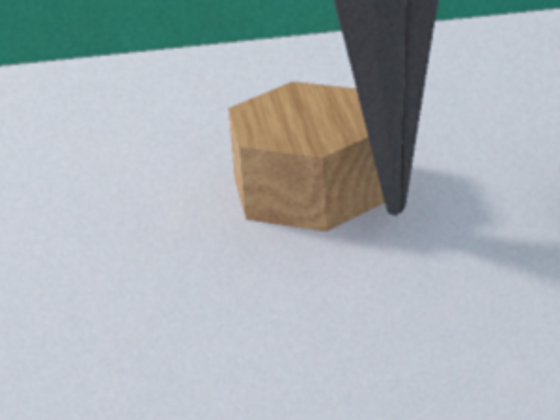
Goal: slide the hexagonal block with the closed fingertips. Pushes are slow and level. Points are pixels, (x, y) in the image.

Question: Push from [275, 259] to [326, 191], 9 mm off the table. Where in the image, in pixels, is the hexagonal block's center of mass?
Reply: [309, 153]

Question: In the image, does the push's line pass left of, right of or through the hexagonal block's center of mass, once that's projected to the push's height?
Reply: Right of it

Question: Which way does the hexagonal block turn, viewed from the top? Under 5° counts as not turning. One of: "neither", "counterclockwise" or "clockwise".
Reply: counterclockwise
